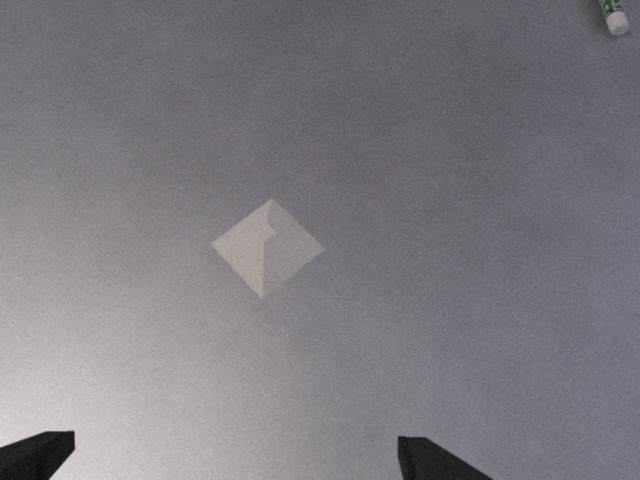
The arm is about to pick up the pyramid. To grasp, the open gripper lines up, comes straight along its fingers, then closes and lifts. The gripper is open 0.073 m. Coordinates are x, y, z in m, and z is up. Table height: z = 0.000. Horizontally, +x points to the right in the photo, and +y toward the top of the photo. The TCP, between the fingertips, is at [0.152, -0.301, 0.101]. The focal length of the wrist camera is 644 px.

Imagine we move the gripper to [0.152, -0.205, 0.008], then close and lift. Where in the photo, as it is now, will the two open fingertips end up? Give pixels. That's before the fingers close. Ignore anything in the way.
[188, 249] and [360, 252]

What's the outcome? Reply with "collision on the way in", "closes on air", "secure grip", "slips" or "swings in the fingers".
slips

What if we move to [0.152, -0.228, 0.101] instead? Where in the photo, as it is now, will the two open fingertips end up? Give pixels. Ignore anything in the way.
[122, 171] and [382, 175]

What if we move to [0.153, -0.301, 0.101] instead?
[79, 439] and [401, 445]
